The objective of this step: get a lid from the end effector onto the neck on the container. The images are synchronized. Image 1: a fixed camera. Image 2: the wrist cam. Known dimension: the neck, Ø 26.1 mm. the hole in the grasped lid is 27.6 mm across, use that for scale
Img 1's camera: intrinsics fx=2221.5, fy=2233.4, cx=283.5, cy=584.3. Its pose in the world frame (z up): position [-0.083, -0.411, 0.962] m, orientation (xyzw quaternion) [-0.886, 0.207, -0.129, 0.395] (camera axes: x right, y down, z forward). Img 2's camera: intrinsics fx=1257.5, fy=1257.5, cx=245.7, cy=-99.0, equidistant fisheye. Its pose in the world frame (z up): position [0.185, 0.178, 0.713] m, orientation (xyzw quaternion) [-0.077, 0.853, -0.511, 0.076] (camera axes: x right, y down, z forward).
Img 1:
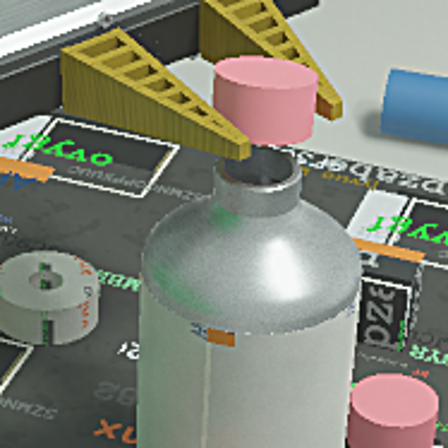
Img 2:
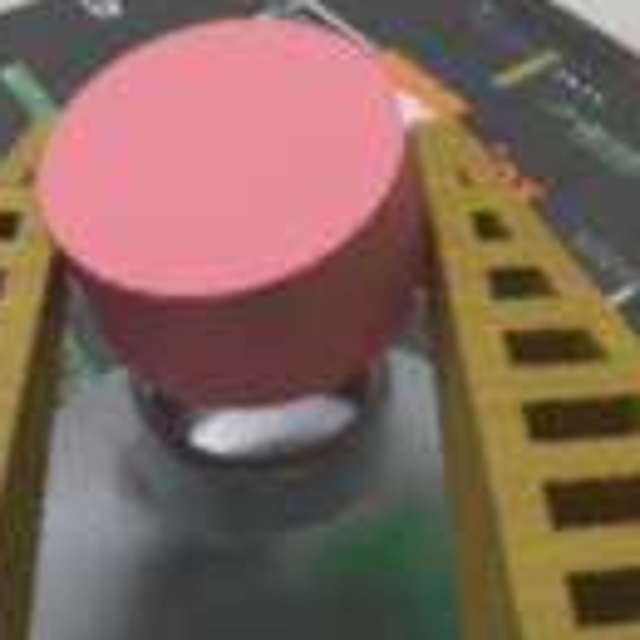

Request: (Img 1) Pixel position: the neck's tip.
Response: (258, 166)

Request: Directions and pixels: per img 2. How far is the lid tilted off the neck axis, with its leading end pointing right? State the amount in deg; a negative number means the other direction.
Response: 9

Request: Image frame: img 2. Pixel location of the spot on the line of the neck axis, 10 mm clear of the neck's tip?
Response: (254, 300)

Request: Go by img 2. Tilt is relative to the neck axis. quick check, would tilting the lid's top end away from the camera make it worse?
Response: no

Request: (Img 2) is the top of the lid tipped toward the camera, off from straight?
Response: yes

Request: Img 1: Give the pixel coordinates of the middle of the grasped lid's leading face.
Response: (261, 129)

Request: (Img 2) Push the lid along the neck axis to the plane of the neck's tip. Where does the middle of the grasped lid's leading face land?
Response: (264, 364)

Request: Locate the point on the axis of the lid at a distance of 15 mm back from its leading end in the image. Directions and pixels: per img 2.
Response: (223, 161)

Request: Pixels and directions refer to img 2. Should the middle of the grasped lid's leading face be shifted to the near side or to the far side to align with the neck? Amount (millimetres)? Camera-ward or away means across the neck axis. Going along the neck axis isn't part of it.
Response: near side, 1 mm

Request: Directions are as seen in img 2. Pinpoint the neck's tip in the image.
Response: (259, 370)

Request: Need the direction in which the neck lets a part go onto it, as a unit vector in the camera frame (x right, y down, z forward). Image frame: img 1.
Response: [-0.07, 0.75, 0.65]

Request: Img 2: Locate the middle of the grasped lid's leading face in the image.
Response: (258, 269)

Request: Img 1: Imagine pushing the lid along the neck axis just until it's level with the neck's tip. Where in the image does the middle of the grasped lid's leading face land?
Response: (258, 168)

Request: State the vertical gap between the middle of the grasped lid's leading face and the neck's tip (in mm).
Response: 13 mm

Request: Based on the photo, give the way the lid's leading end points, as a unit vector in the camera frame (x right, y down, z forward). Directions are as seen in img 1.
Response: [-0.10, 0.87, 0.49]
